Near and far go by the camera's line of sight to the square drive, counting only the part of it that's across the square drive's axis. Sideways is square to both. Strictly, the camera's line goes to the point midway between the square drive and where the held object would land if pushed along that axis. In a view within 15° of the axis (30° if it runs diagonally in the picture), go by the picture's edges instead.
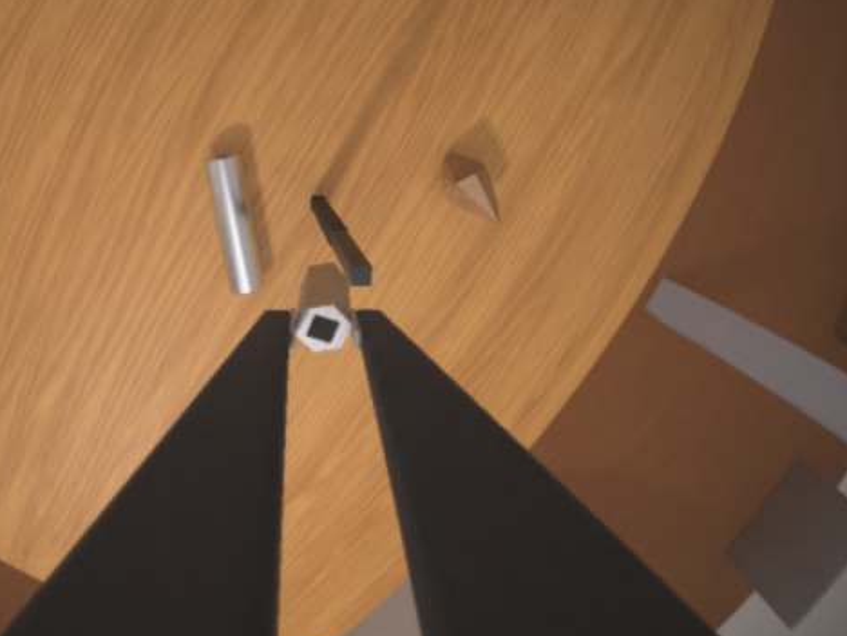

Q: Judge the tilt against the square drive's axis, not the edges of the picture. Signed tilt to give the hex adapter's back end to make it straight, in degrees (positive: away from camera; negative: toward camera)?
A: -4°
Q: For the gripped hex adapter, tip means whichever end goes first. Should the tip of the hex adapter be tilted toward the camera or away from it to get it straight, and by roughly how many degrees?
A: Away from the camera, 4°
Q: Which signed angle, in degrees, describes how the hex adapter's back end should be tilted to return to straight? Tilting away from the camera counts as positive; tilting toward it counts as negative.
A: -4°
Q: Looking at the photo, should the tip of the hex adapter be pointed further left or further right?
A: It should be pointed further left.
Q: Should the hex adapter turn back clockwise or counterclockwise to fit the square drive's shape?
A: counterclockwise
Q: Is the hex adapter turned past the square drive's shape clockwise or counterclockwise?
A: clockwise
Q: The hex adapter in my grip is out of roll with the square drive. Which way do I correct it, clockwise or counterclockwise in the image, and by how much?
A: Counterclockwise, by 19°.
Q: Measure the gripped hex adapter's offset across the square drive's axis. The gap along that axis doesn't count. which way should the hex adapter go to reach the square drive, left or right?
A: right
